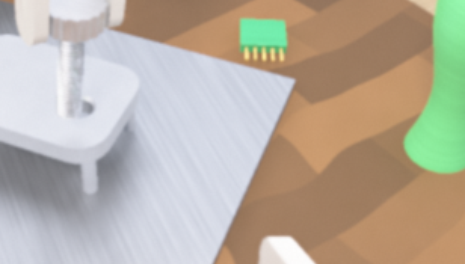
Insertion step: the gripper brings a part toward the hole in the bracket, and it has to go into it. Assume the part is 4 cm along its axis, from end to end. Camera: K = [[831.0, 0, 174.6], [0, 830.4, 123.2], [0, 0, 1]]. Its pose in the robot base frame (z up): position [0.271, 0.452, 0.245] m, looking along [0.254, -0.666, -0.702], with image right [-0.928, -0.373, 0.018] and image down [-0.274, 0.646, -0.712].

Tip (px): (68, 111)
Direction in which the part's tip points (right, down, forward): [-0.11, 0.75, 0.65]

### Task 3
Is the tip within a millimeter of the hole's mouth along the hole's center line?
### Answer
No
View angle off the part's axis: 50 degrees
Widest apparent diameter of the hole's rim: 27 px
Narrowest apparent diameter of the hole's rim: 19 px

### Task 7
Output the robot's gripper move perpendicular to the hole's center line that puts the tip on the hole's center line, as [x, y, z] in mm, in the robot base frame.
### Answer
[2.9, -11.8, 0.0]

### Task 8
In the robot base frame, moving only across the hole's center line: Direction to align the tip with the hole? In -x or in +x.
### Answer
+x

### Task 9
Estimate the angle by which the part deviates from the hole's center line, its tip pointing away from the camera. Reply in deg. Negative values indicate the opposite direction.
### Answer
-3

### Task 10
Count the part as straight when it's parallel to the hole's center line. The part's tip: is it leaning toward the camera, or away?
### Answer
toward

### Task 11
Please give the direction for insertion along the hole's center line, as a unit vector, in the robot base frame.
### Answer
[0.00, 0.00, -1.00]

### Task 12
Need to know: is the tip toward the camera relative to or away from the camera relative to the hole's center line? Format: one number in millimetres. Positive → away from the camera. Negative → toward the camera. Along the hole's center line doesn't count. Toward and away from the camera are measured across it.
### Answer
-11.6
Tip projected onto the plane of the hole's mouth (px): (71, 132)

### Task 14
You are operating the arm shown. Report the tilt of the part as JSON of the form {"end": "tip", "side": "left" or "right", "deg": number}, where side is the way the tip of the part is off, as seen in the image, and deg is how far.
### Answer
{"end": "tip", "side": "left", "deg": 6}

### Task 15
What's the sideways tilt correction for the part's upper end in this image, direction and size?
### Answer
Left, 6°
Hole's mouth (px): (79, 106)
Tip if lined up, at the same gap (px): (77, 85)
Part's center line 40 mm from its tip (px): (73, 2)

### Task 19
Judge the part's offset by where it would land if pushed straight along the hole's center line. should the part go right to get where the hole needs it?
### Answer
yes
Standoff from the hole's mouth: 9.2 mm

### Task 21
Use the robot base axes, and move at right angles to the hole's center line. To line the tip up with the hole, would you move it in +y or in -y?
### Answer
-y
